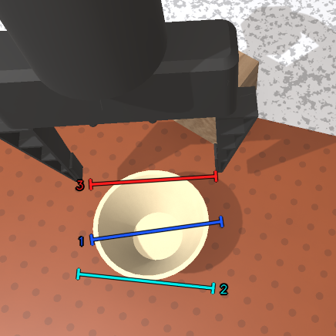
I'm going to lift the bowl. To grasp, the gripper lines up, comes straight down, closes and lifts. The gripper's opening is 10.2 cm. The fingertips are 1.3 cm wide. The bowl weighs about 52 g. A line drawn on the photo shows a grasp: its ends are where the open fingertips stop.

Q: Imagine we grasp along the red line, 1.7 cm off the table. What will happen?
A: It slips out as the fingers close.
